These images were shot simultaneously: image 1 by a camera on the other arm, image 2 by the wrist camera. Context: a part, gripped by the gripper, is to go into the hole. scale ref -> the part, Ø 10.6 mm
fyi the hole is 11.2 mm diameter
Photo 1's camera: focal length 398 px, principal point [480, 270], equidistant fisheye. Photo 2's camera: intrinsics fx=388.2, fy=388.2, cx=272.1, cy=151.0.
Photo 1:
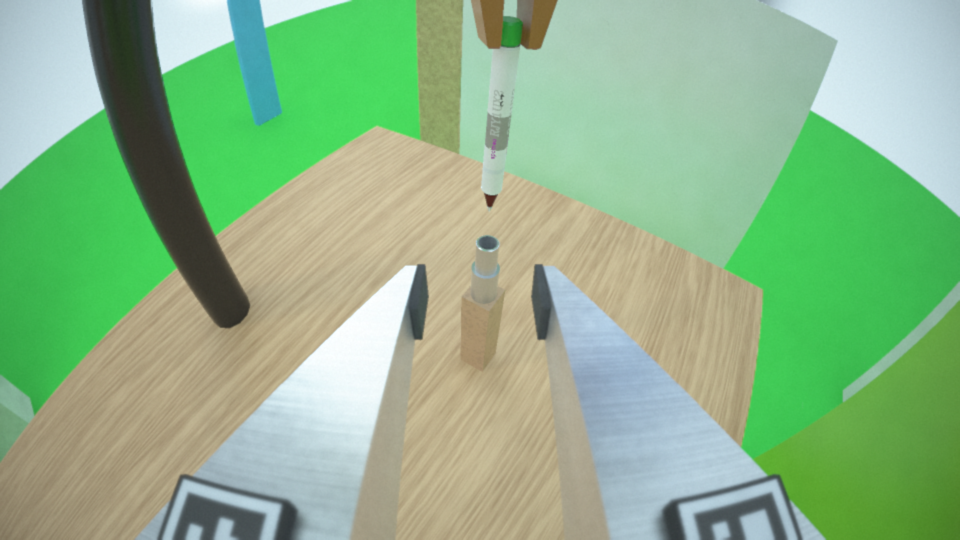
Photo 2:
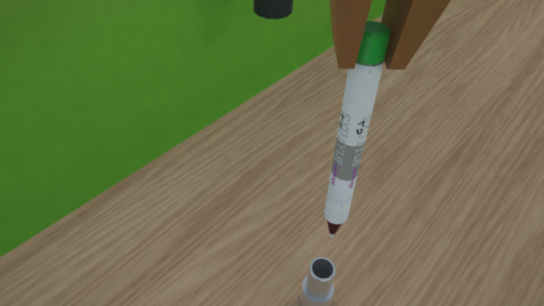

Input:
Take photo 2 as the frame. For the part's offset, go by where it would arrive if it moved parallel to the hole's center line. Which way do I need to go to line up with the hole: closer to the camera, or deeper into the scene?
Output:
Closer to the camera.
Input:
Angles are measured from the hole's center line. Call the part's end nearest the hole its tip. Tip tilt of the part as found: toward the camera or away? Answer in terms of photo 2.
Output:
As found, the tip is tilted 4.5° toward the camera.
